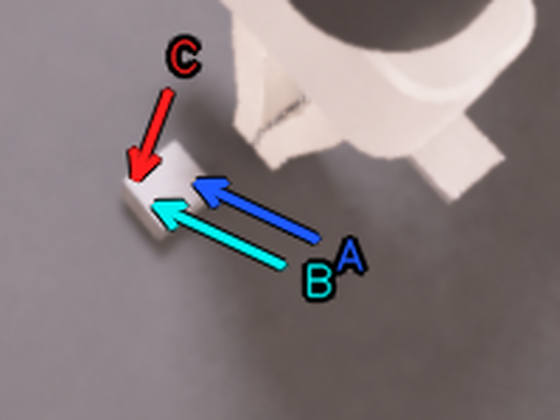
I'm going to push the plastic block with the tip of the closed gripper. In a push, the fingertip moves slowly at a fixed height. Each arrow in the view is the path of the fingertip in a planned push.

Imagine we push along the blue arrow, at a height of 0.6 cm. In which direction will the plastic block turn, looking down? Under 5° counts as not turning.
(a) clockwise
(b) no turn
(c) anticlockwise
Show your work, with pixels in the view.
The push goes from (315, 238) to (199, 183).
In the view, it goes mostly left.
The center of mass is at (166, 191).
The push's line passes above the center of mass.
Pushing left, above the center of mass, turns it counterclockwise.
Answer: c
